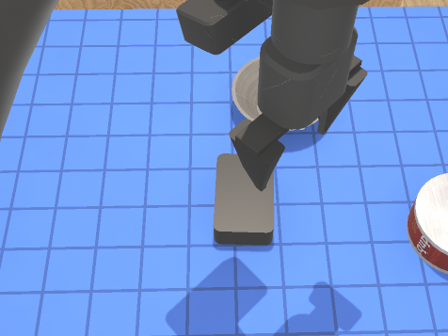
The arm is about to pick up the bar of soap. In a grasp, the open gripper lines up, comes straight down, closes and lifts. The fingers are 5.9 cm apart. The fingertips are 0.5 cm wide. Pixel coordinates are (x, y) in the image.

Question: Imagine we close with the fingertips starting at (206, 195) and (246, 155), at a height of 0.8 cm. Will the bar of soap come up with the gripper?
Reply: No.
